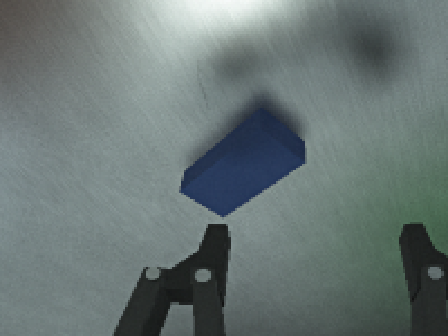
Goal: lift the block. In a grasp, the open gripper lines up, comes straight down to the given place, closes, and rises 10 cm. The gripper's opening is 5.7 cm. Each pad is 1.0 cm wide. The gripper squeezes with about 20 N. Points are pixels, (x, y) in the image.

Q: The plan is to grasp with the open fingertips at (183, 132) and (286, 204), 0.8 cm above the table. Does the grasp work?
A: Yes
